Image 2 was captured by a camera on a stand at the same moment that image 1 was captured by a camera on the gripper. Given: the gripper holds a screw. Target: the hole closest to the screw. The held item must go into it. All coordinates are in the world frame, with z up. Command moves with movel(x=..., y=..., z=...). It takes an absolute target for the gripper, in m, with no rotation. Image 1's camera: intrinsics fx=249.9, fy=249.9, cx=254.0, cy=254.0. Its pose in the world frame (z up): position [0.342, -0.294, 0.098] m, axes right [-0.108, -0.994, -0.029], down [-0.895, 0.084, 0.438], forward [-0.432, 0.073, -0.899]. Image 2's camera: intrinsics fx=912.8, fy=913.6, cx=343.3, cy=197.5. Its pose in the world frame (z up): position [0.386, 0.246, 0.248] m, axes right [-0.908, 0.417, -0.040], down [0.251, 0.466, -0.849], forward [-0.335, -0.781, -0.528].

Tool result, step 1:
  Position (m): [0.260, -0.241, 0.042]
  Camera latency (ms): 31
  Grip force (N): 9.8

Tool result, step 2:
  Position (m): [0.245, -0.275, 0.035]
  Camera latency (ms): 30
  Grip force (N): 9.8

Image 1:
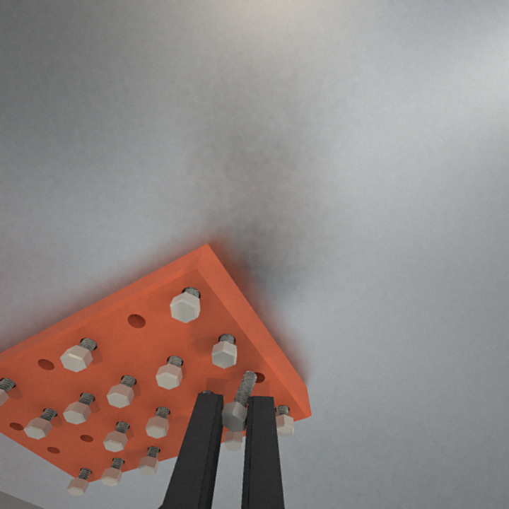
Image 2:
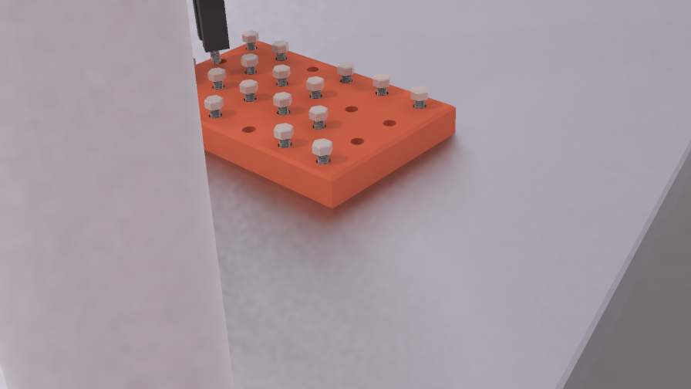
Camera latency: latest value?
30 ms
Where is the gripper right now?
[0.245, -0.275, 0.035]
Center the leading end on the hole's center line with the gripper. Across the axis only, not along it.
movel(x=0.241, y=-0.278, z=0.035)
